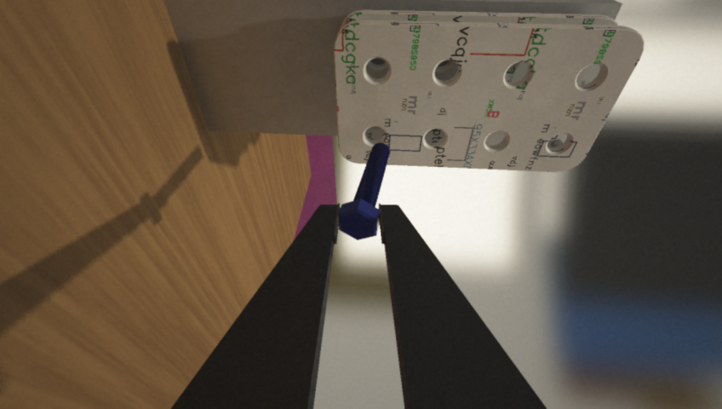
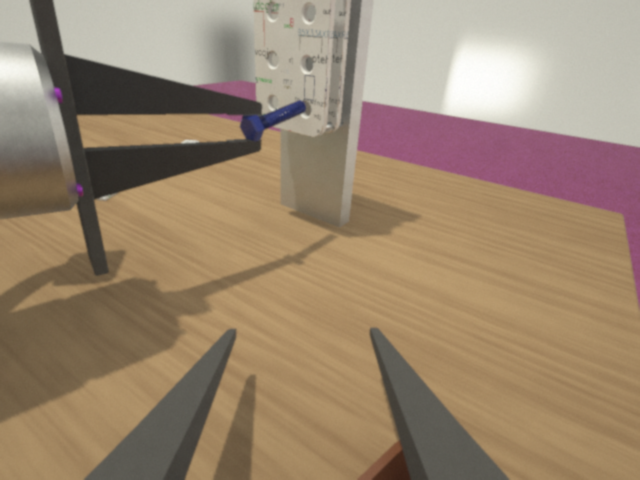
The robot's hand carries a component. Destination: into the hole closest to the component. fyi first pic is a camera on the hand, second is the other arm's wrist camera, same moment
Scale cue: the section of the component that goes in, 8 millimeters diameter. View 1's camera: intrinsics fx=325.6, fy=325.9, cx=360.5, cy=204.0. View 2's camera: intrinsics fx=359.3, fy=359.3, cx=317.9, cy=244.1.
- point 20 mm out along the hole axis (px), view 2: (284, 113)
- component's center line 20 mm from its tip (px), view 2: (279, 115)
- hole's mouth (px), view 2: (305, 109)
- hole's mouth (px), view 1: (374, 136)
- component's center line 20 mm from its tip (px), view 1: (372, 179)
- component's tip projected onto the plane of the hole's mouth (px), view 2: (308, 105)
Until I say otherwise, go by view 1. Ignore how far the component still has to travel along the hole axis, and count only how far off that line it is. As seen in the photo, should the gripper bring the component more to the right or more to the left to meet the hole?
It should bring it more to the left.
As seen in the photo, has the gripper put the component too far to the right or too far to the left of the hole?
It has put it too far to the right.
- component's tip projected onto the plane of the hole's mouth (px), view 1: (381, 141)
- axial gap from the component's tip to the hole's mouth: 7 mm
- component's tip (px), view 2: (301, 106)
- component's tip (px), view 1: (381, 150)
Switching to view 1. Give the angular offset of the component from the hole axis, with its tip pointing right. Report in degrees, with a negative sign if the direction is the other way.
8
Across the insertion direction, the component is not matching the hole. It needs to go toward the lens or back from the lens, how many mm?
Toward the lens, 2 mm.
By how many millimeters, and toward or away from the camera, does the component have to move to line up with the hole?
2 mm toward the camera.
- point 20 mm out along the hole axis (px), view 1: (372, 163)
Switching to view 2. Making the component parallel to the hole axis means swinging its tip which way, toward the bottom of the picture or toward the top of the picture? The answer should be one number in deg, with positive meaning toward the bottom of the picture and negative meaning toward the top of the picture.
8
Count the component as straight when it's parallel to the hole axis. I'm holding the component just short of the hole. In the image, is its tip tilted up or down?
Up
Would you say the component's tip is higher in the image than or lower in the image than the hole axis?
higher
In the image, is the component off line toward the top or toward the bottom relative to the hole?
Toward the top
